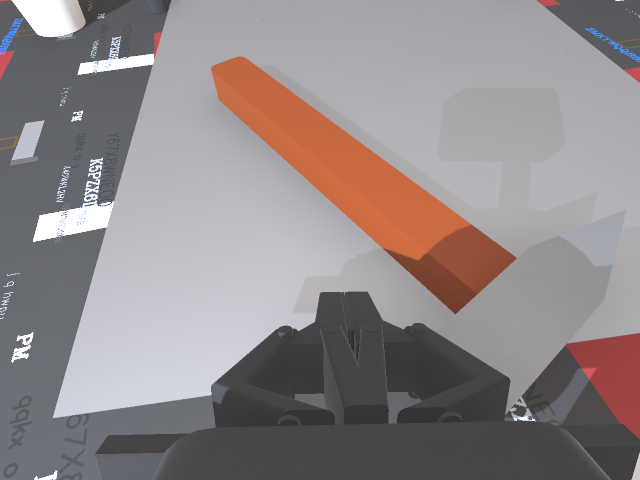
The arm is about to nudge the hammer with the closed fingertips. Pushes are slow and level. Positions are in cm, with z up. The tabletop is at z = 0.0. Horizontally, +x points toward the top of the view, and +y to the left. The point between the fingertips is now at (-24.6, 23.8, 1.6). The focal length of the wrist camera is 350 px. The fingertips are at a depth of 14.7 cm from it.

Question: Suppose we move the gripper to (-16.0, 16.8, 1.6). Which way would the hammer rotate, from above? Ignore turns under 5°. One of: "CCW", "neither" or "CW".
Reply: CW

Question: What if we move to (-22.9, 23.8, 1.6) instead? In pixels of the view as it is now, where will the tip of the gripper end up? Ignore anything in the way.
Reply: (342, 275)
